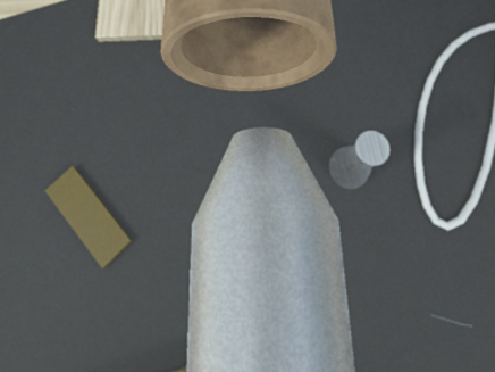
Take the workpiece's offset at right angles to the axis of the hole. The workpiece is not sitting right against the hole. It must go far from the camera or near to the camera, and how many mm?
Near to the camera, by 5 mm.
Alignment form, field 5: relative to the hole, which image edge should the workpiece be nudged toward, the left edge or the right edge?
Left edge
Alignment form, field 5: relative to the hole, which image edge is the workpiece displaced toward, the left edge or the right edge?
Right edge
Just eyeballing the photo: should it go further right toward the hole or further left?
It should go further left.
